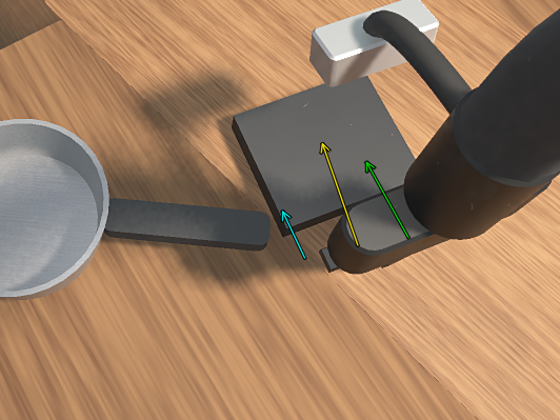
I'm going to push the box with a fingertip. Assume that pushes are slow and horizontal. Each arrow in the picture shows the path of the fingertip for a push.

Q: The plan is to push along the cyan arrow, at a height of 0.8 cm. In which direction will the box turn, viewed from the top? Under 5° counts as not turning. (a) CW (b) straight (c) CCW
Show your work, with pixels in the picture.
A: The push goes from (304, 258) to (282, 211).
In the picture, it goes mostly up.
The center of mass is at (324, 150).
The push's line passes left of the center of mass.
Pushing up, left of the center of mass, turns it clockwise.
Answer: a
